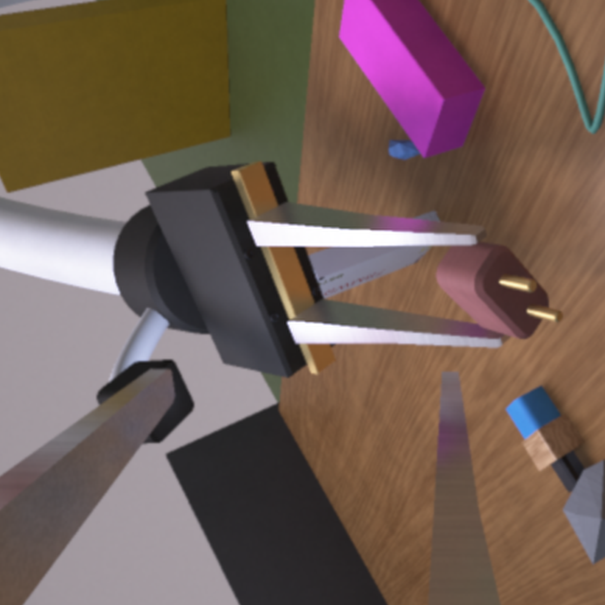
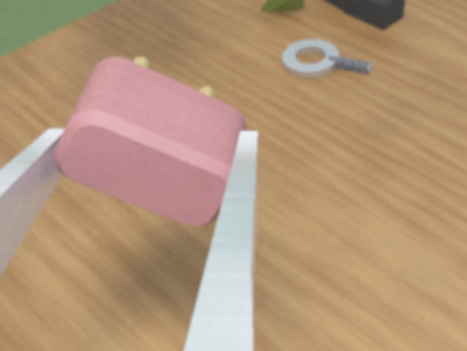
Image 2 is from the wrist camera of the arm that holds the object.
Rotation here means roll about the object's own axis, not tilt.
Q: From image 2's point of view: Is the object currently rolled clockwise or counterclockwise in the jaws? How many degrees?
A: 29.0 degrees clockwise
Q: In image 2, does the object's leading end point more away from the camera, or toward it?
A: away
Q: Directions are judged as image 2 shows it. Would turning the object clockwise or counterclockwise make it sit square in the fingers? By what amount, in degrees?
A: 29.0 degrees counterclockwise
